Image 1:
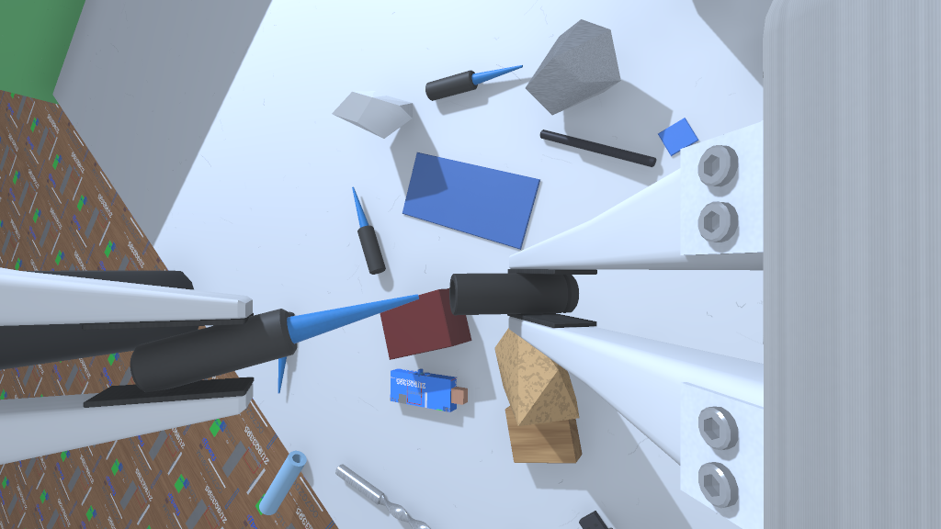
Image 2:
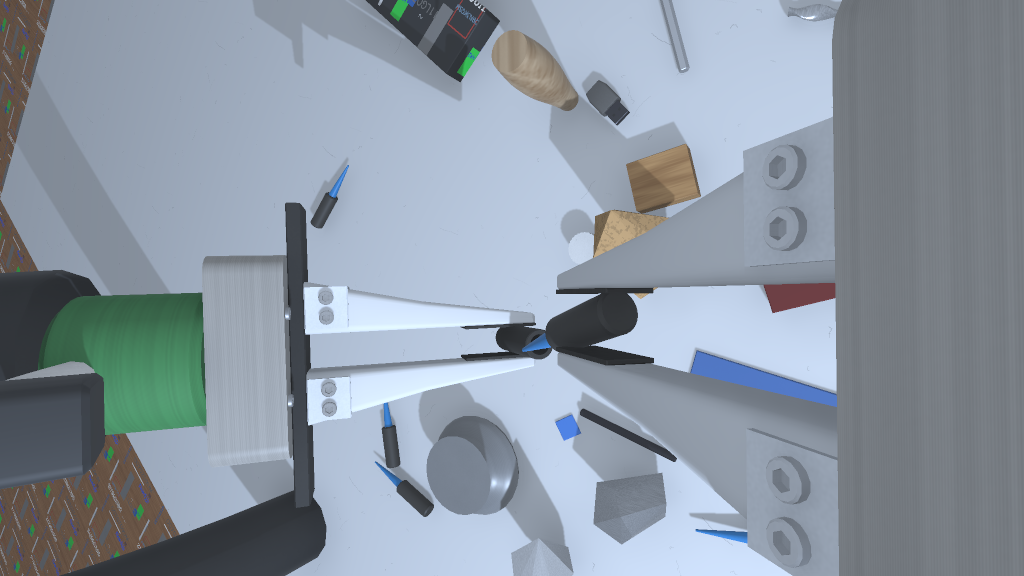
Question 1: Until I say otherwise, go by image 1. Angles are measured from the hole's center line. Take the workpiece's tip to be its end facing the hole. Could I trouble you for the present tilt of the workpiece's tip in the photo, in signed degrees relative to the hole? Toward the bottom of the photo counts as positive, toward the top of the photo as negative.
-14°
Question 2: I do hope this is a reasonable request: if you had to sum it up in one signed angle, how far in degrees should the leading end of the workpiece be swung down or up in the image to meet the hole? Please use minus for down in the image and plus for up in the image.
-14°
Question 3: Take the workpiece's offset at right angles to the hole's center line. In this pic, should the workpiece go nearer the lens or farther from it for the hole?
Farther
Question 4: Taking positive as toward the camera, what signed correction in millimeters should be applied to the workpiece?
-12 mm
